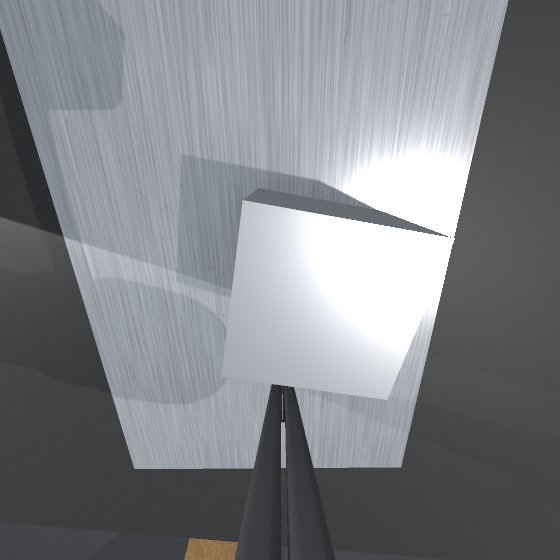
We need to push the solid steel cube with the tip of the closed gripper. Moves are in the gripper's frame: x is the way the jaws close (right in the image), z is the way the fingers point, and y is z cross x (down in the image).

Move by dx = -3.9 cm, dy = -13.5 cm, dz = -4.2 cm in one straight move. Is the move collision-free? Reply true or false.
false

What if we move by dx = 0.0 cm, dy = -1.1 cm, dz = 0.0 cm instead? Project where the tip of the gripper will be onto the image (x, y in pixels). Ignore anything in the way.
(282, 369)

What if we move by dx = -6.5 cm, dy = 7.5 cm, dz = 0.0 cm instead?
(193, 467)
